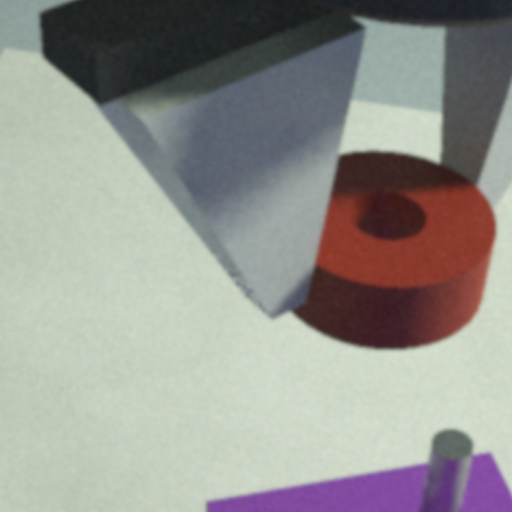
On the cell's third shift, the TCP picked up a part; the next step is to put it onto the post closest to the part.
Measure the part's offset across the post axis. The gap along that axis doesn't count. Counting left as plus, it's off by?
14.3 mm
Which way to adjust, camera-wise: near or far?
Near.
